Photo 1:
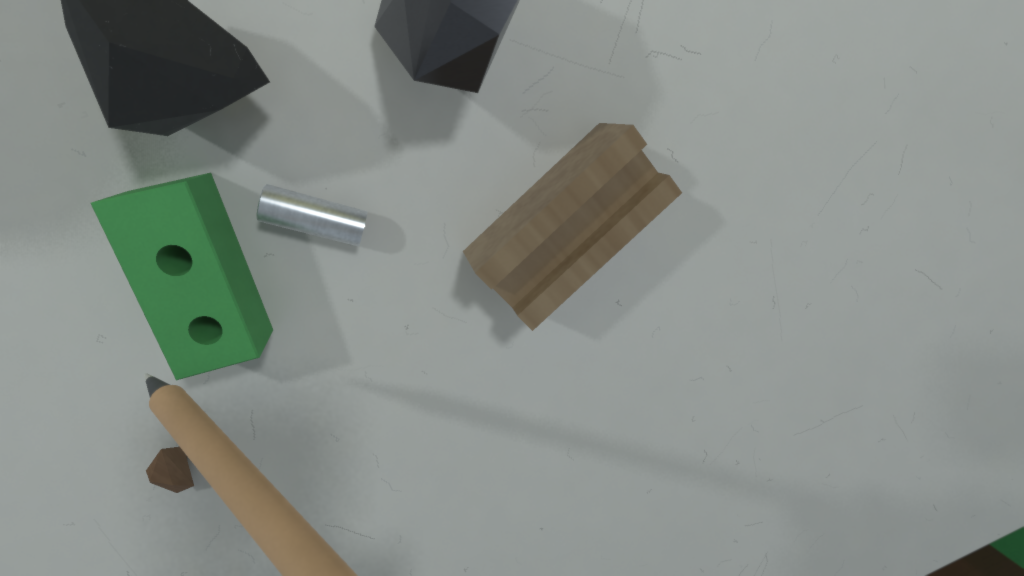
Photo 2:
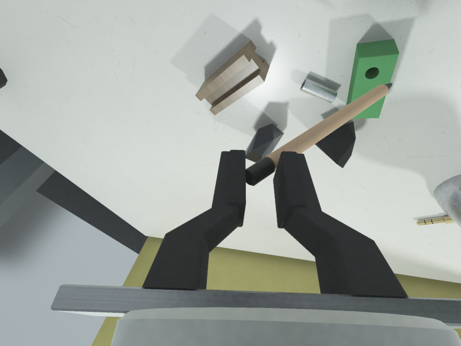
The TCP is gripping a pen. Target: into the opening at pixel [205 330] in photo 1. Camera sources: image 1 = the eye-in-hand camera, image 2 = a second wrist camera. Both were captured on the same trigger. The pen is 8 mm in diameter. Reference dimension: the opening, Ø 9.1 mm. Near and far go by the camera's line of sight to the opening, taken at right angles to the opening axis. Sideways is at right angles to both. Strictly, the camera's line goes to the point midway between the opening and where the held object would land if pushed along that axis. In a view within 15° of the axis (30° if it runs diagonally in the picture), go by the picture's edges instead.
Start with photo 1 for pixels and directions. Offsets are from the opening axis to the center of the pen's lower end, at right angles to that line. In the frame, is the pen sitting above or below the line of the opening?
Below

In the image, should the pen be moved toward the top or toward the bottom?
Top

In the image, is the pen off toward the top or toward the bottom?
Bottom

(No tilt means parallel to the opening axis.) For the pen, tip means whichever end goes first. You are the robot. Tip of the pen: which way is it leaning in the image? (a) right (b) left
b

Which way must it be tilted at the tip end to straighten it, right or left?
right

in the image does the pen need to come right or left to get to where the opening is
right

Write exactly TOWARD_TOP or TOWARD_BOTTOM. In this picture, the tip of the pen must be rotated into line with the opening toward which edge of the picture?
TOWARD_BOTTOM
